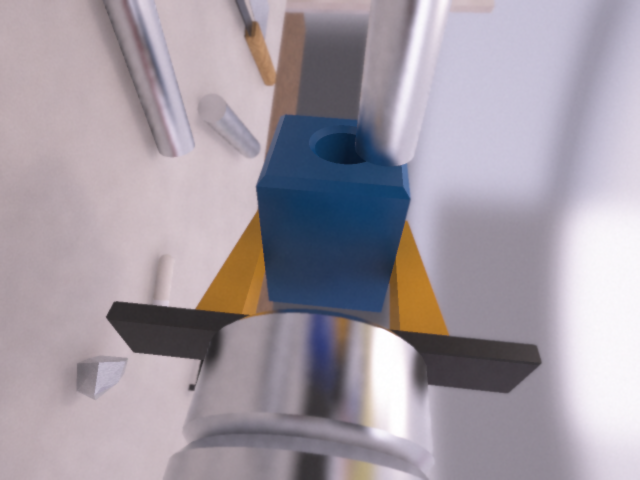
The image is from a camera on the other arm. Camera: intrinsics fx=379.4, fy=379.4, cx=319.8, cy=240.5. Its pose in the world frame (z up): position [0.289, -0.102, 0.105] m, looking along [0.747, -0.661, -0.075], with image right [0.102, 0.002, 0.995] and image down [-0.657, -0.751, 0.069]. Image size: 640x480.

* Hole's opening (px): (345, 143)
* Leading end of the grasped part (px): (384, 149)
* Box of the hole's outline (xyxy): [314, 128, 374, 160]
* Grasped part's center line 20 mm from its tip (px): (395, 87)
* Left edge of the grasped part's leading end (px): (354, 145)
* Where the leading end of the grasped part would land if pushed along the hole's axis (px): (384, 149)
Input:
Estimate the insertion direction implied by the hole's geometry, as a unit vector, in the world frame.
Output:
[0.08, -1.00, -0.04]
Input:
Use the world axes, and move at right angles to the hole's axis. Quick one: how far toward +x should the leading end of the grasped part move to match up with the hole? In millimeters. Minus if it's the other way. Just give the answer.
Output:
1.5
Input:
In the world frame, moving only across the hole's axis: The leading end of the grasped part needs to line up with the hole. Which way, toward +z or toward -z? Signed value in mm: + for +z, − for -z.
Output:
-12.8
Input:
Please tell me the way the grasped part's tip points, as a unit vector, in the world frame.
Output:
[0.08, -1.00, -0.04]
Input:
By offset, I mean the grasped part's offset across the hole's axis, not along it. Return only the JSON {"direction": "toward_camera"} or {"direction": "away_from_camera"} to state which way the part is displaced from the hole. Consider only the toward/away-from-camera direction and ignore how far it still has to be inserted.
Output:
{"direction": "toward_camera"}
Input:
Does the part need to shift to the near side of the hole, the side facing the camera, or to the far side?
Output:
far
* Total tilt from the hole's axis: 0°
